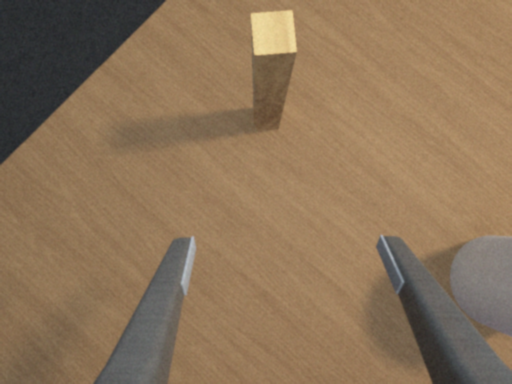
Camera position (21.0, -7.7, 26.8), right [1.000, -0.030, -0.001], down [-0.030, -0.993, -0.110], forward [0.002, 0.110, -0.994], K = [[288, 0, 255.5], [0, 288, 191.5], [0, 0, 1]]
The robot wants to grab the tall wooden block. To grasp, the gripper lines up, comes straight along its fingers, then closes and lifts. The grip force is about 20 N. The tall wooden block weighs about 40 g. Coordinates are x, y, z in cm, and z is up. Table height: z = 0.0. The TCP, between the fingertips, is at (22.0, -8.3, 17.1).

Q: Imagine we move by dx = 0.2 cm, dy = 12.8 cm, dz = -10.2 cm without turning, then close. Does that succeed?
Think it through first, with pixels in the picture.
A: Open fingertips: (226, 56) and (309, 55)
Their height above the table: 6.8 cm
Way in: clear.
The fingers overlap it by 5.1 cm from their tips.
Width at the pads: 2.2 cm
Once gripped, the pads press on it head-on.
Weight: about 40 g
Center of mass: (268, 87)
The pads can hold that.
Answer: Yes
